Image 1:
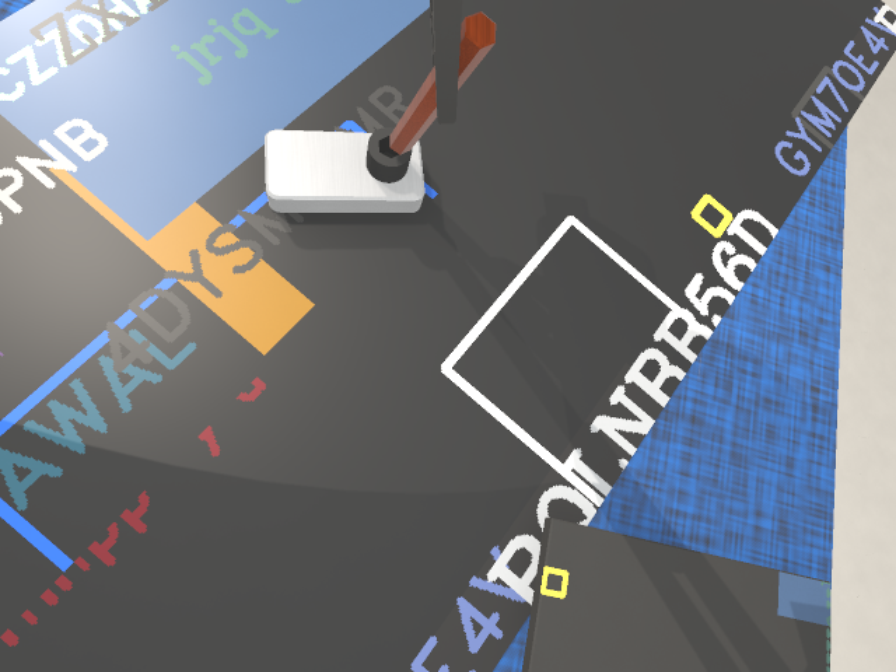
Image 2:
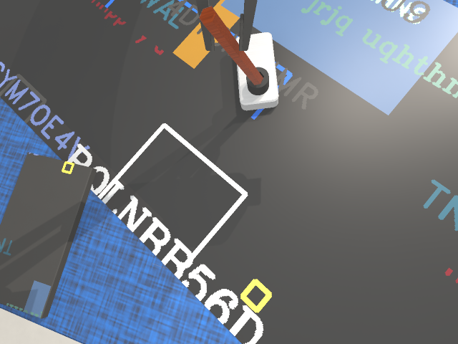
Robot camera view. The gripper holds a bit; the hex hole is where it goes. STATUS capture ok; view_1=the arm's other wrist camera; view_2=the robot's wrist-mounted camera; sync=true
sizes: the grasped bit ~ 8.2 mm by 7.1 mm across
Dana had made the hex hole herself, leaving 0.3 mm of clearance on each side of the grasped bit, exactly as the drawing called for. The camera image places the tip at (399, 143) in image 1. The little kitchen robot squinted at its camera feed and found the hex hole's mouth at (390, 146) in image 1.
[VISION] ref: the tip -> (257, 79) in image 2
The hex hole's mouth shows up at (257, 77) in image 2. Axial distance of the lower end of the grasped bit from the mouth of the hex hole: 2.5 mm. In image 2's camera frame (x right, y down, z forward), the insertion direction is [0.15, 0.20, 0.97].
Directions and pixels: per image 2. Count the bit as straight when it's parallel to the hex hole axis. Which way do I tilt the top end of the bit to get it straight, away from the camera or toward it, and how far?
Away from the camera, 6 degrees
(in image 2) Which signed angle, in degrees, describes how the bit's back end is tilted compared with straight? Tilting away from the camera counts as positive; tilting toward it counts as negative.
-6°
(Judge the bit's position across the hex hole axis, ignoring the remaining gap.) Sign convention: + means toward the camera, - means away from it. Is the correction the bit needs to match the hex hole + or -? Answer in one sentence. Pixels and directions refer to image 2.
The correction is -.
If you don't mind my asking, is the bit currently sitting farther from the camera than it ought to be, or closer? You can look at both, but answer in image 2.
closer
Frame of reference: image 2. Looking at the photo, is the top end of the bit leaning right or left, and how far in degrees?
Left, 14°
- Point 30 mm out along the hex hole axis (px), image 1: (401, 87)
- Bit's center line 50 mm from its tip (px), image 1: (446, 77)
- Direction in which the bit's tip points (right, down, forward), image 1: [-0.32, 0.01, 0.95]
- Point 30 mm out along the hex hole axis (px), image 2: (254, 49)
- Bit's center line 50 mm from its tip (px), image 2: (228, 42)
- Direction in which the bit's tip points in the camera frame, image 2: [0.38, 0.07, 0.92]
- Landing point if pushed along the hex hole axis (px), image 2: (257, 81)
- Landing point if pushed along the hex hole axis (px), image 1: (399, 147)
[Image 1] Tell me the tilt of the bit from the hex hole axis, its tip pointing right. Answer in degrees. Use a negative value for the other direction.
-9
